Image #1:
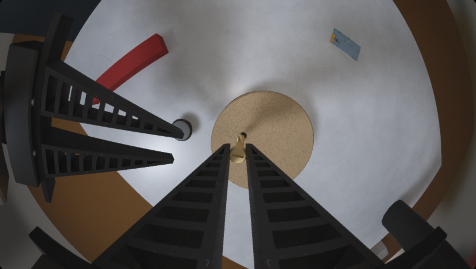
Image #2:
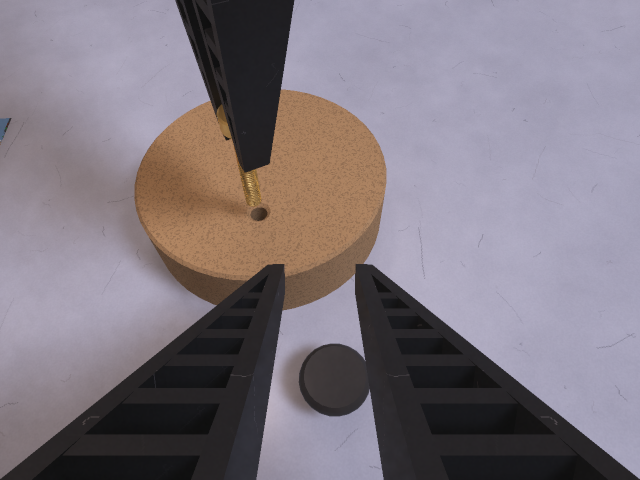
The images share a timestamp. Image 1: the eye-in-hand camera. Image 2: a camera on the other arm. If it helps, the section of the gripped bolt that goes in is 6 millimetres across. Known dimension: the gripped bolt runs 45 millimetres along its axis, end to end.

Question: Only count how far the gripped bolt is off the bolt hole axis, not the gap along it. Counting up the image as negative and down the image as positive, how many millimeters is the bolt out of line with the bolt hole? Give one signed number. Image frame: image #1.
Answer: -1.4 mm
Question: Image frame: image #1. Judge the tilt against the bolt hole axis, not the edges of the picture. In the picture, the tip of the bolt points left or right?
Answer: right
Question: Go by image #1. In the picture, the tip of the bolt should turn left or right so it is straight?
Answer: left
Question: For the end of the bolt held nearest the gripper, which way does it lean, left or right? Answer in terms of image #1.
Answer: left
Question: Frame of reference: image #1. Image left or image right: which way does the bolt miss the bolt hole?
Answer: Image left
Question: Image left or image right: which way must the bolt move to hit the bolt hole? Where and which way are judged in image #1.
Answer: Image right
